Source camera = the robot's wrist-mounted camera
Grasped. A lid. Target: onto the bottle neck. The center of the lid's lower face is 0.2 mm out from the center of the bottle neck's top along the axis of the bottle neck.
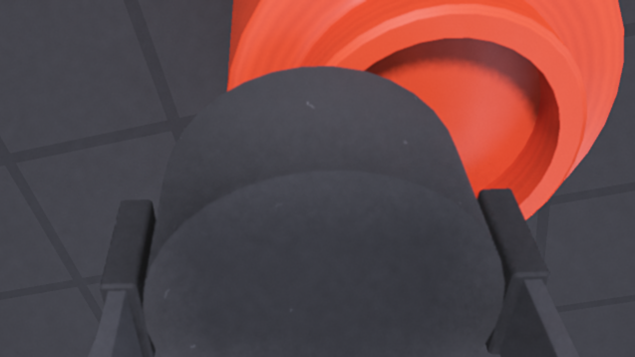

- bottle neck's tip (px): [433, 155]
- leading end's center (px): [310, 204]
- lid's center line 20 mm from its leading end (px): [317, 274]
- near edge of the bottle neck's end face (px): [417, 20]
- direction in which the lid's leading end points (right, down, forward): [0.00, -0.70, 0.71]
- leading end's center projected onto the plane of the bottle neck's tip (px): [310, 204]
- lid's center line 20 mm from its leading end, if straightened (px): [317, 274]
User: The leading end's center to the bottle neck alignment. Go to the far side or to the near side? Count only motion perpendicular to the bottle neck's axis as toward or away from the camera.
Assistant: near side
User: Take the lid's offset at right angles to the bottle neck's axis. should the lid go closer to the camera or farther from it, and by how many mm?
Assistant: closer to the camera, 4.7 mm
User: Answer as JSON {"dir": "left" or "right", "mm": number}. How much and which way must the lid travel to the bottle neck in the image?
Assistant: {"dir": "right", "mm": 24.4}
